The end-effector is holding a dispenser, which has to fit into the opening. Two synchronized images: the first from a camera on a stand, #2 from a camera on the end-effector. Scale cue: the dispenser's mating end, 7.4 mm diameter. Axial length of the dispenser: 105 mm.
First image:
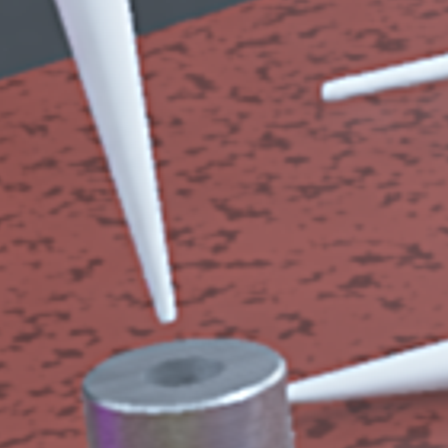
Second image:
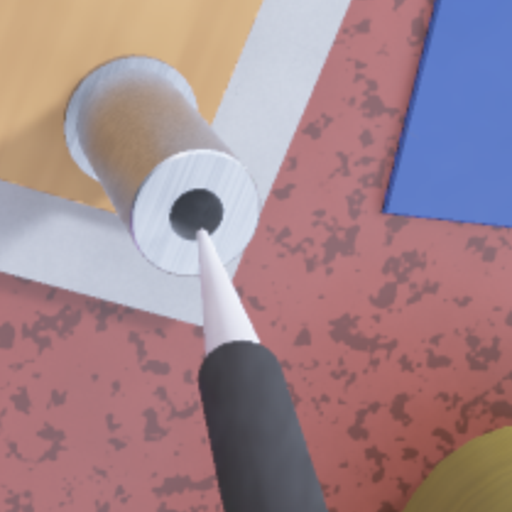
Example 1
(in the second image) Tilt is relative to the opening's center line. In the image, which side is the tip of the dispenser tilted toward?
Right

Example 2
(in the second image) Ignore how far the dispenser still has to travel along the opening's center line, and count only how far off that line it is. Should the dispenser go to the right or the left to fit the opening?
It should go to the right.
